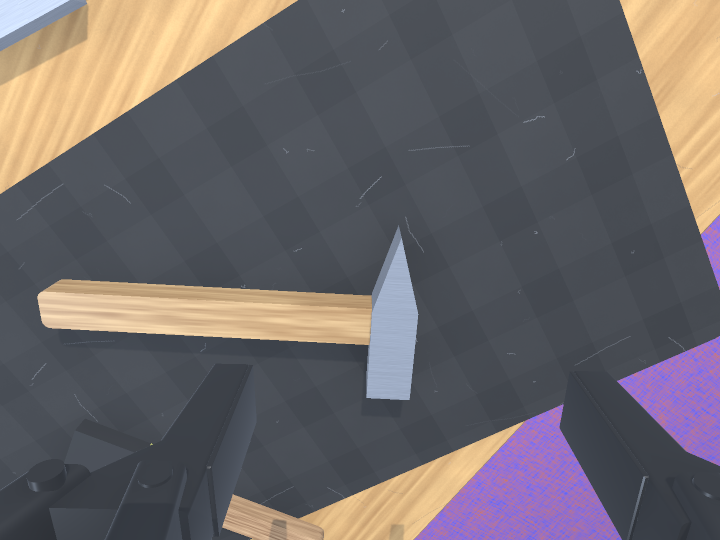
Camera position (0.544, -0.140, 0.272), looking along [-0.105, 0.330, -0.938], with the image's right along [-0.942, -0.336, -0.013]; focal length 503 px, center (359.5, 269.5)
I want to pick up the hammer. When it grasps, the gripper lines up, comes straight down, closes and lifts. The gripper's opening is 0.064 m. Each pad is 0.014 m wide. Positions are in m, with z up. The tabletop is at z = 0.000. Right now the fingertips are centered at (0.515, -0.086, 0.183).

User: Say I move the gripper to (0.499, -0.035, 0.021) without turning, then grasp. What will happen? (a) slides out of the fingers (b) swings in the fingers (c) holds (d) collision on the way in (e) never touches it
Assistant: c

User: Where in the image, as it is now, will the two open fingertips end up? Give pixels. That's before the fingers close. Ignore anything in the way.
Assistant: (320, 305) and (437, 308)

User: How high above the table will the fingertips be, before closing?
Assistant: 0.021 m
